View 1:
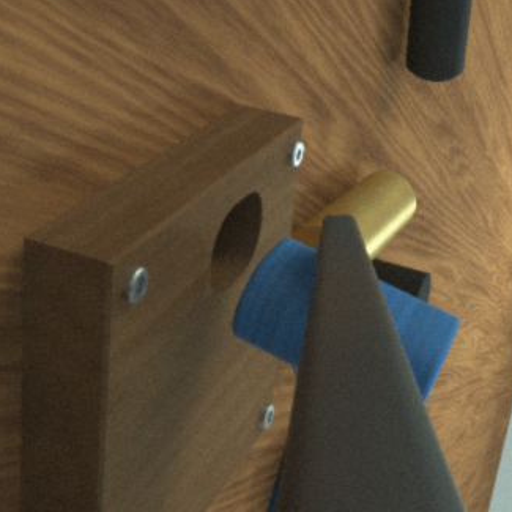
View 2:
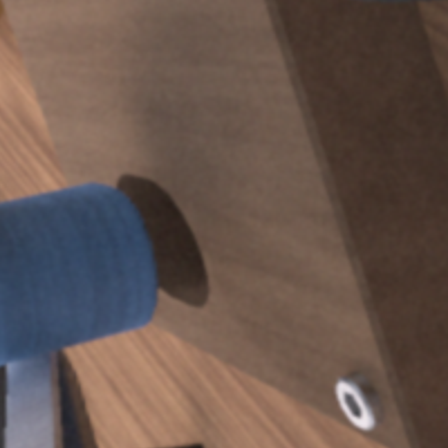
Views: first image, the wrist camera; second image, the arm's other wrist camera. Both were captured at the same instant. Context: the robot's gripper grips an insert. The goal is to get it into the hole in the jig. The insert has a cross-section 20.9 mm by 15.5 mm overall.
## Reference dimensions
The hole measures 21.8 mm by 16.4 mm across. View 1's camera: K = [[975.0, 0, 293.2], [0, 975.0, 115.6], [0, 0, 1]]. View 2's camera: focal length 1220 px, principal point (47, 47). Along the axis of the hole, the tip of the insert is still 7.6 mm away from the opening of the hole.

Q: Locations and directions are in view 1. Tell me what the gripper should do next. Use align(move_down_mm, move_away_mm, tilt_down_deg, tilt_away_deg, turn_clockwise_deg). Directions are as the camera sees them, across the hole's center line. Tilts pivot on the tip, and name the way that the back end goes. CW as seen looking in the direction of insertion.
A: align(-5.9, 4.4, -10, -5, 1)

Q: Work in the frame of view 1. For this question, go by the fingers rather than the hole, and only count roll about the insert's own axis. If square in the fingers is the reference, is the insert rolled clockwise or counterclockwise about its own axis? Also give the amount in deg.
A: 1 deg counterclockwise

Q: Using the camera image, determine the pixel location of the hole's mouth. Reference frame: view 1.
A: (237, 242)

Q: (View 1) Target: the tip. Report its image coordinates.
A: (260, 284)

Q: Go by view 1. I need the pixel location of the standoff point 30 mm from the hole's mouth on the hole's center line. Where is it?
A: (401, 287)

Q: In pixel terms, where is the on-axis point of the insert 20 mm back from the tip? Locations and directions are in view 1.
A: (367, 337)

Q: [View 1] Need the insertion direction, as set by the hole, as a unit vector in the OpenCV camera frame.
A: [-0.92, -0.21, 0.32]

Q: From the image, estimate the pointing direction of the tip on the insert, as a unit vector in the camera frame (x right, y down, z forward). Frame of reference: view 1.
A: [-0.89, -0.39, 0.25]

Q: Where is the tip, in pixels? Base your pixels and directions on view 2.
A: (119, 251)

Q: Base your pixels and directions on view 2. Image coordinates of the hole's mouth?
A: (160, 239)

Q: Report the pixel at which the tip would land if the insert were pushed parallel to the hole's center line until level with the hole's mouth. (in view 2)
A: (177, 224)

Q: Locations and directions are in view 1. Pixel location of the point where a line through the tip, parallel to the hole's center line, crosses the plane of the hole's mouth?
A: (219, 272)
